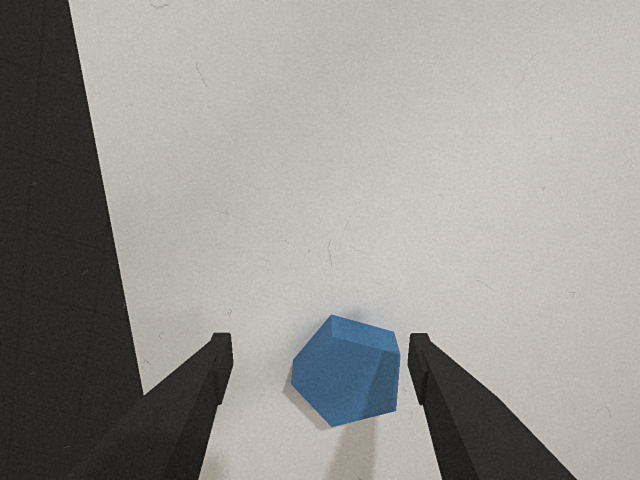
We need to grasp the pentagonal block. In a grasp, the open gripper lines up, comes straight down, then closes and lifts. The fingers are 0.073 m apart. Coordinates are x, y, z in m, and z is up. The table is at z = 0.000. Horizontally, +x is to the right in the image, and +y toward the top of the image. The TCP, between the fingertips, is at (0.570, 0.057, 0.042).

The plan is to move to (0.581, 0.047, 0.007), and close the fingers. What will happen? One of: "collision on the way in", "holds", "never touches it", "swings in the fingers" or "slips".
slips

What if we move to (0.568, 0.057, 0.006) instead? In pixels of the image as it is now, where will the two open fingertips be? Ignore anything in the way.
(243, 304) and (390, 305)

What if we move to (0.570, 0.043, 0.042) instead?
(235, 377) and (405, 378)
